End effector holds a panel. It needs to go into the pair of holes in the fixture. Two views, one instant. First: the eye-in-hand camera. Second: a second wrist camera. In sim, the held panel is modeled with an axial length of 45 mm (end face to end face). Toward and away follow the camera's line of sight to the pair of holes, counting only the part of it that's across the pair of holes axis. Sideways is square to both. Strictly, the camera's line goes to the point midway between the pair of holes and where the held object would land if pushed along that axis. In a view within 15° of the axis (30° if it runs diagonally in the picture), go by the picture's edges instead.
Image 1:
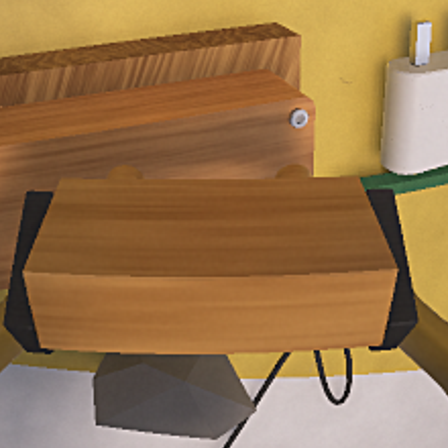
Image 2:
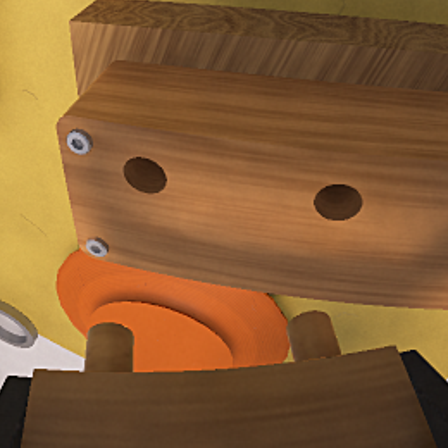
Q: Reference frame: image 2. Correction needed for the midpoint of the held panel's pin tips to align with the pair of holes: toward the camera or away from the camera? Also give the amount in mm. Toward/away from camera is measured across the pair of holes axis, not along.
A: Toward, 21.1 mm

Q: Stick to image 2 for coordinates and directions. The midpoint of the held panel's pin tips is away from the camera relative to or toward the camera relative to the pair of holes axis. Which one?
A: Away

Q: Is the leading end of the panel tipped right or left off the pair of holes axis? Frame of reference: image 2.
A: Left

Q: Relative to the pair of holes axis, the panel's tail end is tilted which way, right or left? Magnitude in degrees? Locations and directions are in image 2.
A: Right, 19 degrees

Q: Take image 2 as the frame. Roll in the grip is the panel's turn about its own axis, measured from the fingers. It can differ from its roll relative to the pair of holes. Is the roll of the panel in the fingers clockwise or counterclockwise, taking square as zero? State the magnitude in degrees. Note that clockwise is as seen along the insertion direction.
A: 0 degrees
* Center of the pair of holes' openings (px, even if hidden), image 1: [186, 219]
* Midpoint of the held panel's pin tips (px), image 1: [209, 180]
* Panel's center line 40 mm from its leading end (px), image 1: [210, 298]
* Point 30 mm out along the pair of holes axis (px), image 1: [226, 283]
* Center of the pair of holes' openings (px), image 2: [238, 190]
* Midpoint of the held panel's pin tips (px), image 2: [210, 331]
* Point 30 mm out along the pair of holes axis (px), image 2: [198, 314]
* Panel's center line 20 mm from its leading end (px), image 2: [221, 421]
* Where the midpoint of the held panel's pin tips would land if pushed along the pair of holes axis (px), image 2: [231, 263]
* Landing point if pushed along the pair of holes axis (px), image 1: [185, 147]
